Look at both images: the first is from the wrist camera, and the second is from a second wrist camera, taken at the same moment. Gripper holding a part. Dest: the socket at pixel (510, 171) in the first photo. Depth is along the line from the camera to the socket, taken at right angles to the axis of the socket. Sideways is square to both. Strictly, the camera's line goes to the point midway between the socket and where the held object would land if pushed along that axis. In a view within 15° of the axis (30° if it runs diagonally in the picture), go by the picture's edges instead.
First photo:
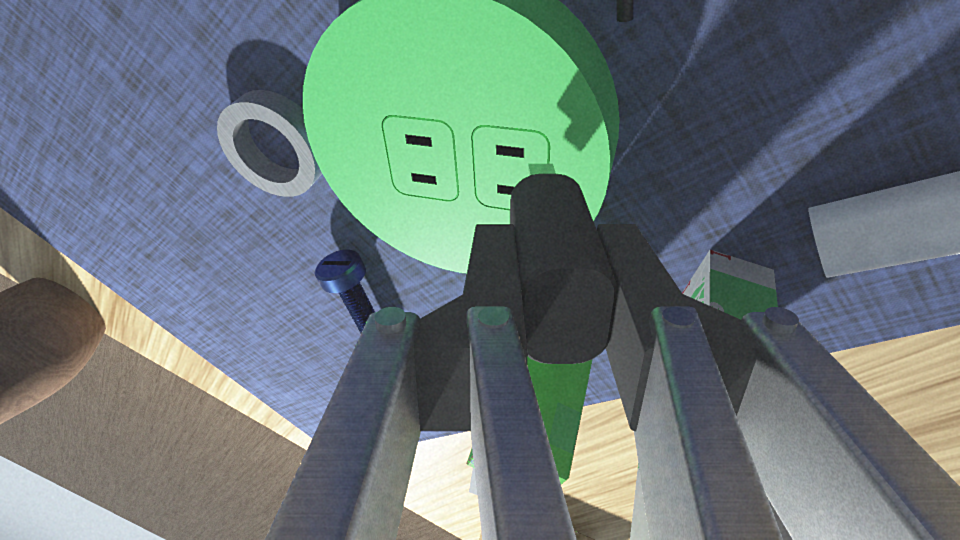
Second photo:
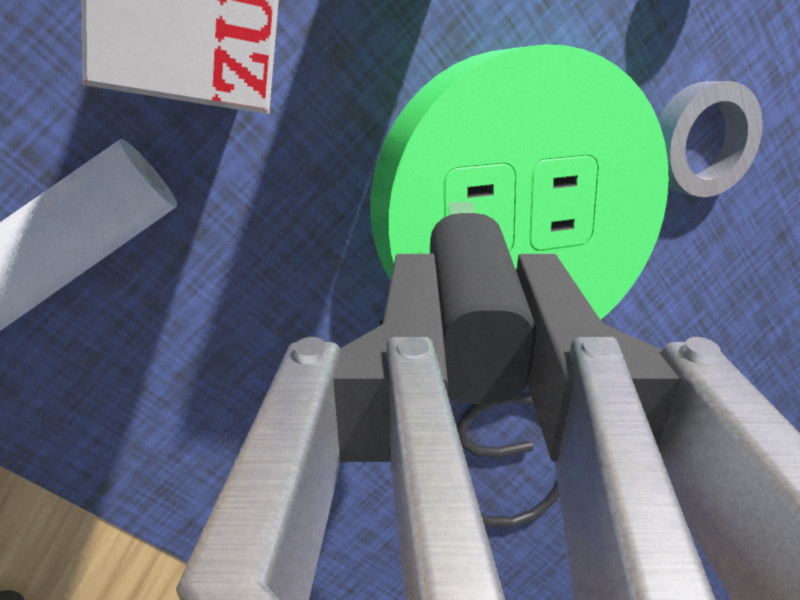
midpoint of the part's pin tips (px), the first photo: x=538, y=188
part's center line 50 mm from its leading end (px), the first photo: x=562, y=298
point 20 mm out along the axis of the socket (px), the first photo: x=490, y=214
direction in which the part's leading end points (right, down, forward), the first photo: [0.00, -0.53, 0.85]
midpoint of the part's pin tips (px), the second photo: x=458, y=226
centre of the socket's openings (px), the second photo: x=480, y=213
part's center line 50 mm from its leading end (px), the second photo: x=482, y=339
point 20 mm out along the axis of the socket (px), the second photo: x=514, y=230
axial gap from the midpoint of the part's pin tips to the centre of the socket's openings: 7.4 mm
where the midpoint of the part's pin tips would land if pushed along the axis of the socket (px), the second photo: x=448, y=220
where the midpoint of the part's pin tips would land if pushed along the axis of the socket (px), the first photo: x=544, y=173
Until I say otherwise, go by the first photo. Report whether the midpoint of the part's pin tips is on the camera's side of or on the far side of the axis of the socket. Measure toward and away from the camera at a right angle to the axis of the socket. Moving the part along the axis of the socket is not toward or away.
camera's side
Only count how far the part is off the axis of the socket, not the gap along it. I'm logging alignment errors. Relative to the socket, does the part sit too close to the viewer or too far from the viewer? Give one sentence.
It sits too close to the viewer.
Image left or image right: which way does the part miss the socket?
Image right
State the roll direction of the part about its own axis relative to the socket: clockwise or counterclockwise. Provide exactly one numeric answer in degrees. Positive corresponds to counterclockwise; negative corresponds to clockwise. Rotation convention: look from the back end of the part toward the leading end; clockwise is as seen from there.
-1
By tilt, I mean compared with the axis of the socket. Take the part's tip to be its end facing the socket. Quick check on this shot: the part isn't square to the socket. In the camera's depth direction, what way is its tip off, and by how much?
Away from the camera, 16°
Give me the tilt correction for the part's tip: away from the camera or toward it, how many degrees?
Toward the camera, 16°
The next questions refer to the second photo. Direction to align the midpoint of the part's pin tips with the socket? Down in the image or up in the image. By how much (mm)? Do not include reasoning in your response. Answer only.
up, 5.7 mm
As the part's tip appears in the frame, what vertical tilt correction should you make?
Tip tilted down
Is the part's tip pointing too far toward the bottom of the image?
No
